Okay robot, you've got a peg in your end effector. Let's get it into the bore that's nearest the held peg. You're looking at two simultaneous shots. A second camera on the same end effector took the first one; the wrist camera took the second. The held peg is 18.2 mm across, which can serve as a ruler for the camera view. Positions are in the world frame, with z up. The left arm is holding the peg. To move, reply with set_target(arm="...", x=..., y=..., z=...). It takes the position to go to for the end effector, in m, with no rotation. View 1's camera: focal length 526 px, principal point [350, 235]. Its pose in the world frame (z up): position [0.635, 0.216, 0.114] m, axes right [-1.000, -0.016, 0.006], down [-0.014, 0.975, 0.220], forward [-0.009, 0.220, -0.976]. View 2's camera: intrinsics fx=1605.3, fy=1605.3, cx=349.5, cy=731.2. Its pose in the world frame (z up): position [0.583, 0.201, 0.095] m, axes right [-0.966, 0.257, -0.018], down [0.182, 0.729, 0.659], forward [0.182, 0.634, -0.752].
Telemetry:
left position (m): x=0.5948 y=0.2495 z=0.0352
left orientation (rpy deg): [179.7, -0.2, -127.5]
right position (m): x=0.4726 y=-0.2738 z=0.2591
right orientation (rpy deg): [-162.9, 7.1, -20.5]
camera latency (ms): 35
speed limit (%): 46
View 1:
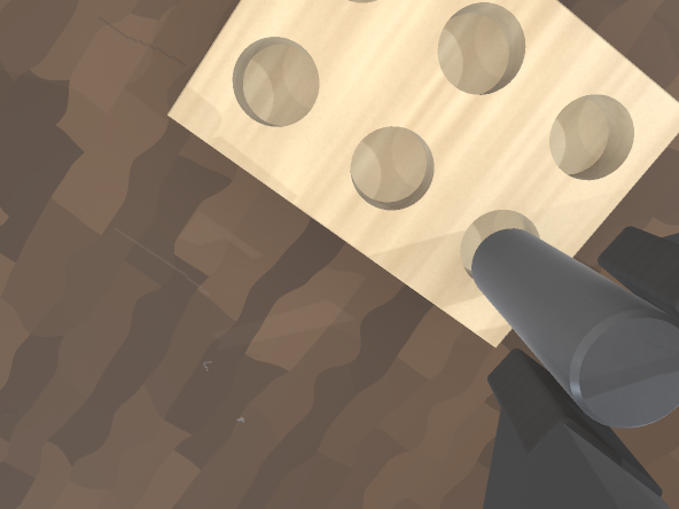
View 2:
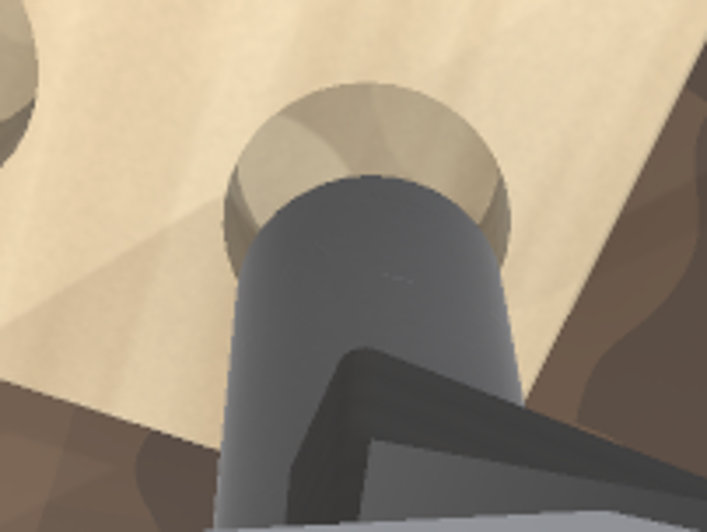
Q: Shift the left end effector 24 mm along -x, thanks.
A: set_target(arm="left", x=0.5708, y=0.2495, z=0.0352)
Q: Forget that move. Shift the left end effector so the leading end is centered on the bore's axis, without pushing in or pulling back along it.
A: set_target(arm="left", x=0.5946, y=0.2477, z=0.0352)
